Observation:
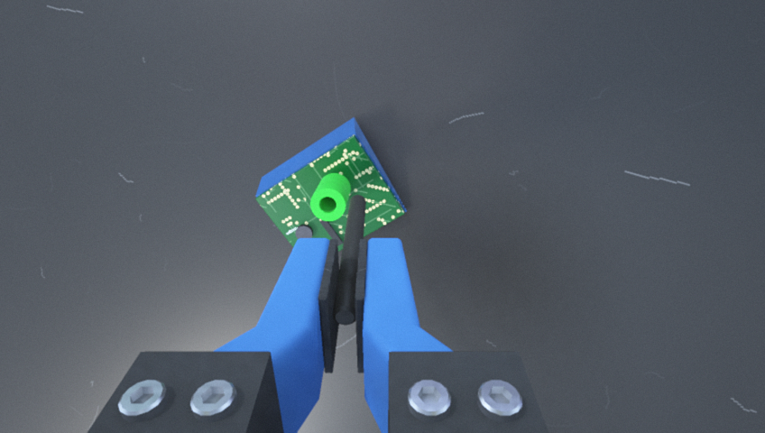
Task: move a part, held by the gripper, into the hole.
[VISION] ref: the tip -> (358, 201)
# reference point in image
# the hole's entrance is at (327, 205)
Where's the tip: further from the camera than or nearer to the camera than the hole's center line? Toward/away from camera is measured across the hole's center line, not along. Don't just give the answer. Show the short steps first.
Tip at (358, 201), hole at (327, 205)
Gap along the axis ≈ 1.3 mm
Pushed straight in, it lands at (358, 199)
Its miss has a component of 14.9 px nearer to the camera
Scale that way ≈ 3.24 px/mm
Offset = 14.9 / 3.24 = 4.6 mm
=> nearer
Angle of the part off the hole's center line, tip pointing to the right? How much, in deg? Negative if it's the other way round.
-4
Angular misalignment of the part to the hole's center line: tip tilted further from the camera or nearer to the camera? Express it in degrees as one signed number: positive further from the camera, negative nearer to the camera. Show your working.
If it were straight, the part would be seen about 21° from end-on
It's seen about 26° from end-on
Its tail end leans 26 - 21 = 5° further from the camera, so its tip points nearer to the camera
=> -5
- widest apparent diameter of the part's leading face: 12 px
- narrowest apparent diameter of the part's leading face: 11 px
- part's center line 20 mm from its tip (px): (353, 237)
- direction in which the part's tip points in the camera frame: [0.00, -0.47, 0.88]
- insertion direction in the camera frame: [0.03, -0.38, 0.93]
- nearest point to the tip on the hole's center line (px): (327, 206)
